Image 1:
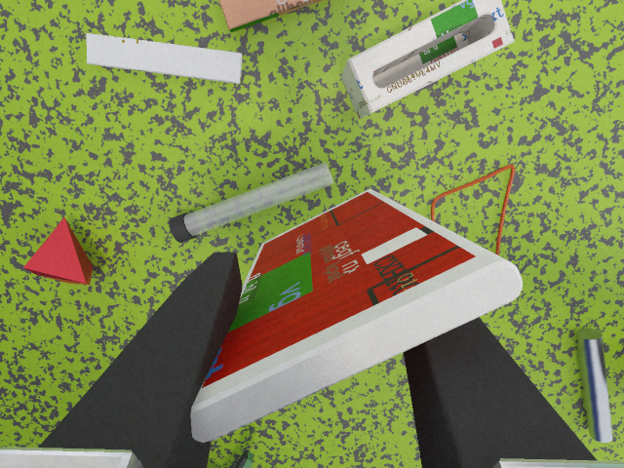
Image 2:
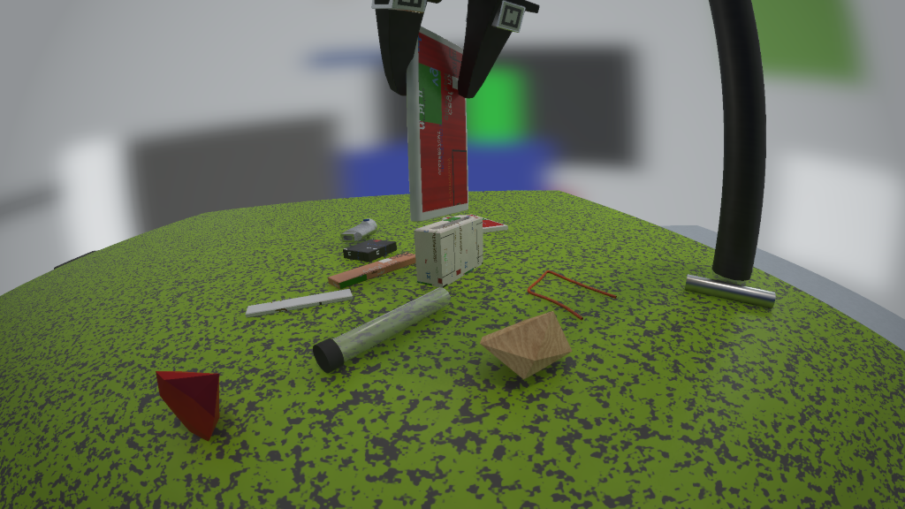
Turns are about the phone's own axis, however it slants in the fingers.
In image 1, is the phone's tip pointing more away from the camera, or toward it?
Away
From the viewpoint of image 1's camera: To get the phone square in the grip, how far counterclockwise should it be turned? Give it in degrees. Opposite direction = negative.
-28
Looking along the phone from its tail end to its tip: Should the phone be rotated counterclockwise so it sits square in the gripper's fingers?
No
